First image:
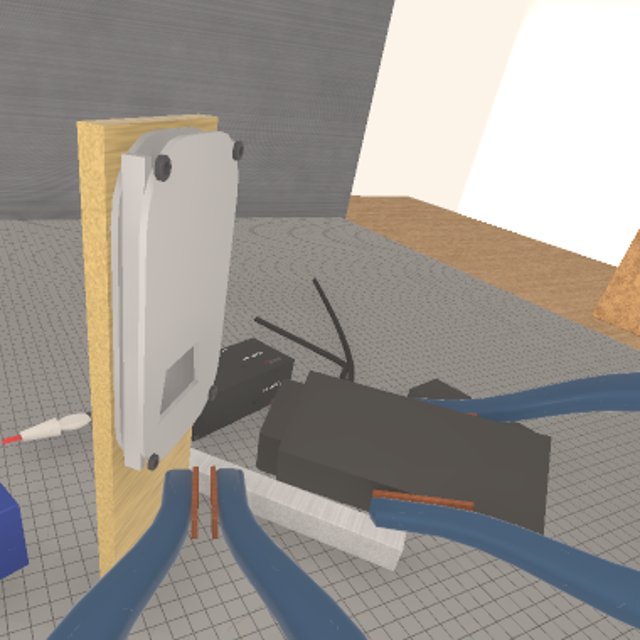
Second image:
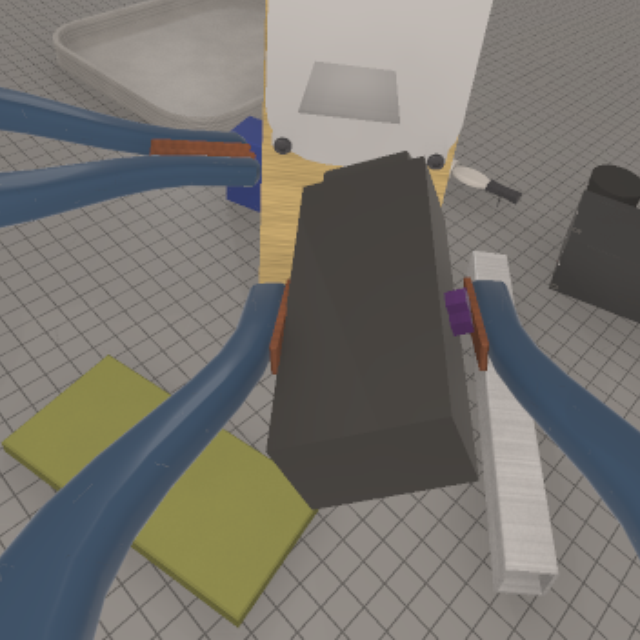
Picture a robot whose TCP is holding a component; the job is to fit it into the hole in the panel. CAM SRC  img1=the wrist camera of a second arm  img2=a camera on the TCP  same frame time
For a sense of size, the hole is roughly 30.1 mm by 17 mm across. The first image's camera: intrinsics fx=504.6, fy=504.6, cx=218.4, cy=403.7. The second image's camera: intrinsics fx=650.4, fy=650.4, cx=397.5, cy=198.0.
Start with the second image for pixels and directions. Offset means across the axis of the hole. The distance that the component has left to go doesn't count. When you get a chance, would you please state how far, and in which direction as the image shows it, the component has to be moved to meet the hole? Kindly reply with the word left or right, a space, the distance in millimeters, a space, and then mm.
left 6.9 mm
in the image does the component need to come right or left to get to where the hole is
left
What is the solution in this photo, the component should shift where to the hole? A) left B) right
A
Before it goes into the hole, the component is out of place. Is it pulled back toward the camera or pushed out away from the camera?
Pushed out
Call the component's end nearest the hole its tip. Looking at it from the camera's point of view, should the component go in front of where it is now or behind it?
front
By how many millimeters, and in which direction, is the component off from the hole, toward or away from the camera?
10.6 mm away from the camera
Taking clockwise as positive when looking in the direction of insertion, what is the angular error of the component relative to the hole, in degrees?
-25°
